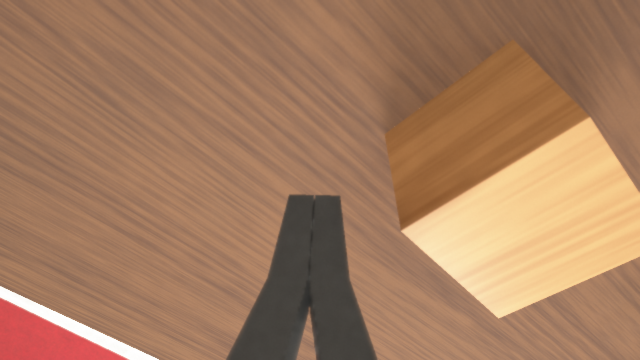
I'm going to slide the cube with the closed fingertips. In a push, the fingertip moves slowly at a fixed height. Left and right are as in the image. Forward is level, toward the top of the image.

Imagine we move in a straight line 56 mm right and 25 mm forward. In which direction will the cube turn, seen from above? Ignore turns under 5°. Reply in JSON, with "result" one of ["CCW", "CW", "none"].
{"result": "CW"}

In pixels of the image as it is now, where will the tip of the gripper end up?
[547, 136]

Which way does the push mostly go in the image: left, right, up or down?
right

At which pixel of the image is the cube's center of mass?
[505, 179]

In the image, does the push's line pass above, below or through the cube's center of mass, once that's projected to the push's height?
Above it

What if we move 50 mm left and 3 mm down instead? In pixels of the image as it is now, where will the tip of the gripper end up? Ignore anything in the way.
[139, 201]

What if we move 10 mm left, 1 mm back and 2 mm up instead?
[279, 217]
